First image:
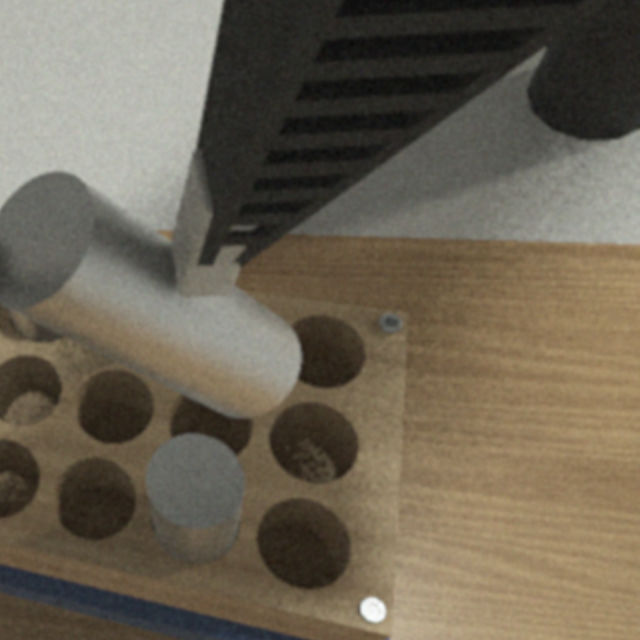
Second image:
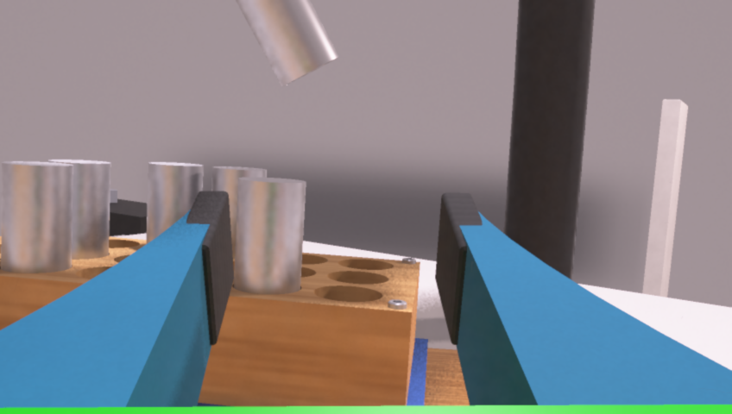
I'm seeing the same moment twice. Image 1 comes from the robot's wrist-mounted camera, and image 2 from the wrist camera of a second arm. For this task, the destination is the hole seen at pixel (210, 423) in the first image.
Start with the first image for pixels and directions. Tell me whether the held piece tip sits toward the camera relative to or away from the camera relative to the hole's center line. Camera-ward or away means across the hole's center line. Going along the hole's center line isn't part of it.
Toward

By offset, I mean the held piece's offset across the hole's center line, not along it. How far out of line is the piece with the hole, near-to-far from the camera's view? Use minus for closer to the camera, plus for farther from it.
-16 mm
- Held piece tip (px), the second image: [310, 72]

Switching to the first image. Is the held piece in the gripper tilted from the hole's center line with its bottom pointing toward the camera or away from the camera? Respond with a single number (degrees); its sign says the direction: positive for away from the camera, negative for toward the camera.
8.2

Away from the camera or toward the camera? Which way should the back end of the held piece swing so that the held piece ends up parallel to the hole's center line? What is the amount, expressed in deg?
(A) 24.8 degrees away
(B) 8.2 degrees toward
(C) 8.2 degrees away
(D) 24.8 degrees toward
C
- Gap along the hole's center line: 85 mm
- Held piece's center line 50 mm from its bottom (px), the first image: [118, 287]

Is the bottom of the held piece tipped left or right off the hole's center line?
Right

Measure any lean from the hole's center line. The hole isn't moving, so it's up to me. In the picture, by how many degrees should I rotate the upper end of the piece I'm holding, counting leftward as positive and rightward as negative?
-30.5°
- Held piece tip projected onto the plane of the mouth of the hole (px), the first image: [233, 473]
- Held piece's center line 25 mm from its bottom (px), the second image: [280, 14]
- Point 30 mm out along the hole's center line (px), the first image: [211, 387]
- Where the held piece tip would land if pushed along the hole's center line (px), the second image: [299, 279]
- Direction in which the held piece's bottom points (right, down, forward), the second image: [0.46, 0.87, 0.19]
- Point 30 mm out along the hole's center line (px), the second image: [289, 202]
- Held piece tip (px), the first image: [246, 363]
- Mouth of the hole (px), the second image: [285, 271]

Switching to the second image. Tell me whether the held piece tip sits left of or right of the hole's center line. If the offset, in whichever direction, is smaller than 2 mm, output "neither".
Right

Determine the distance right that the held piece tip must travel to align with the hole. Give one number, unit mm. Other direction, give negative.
-6

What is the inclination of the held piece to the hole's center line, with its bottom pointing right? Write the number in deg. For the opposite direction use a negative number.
31.3

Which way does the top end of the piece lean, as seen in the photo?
Left
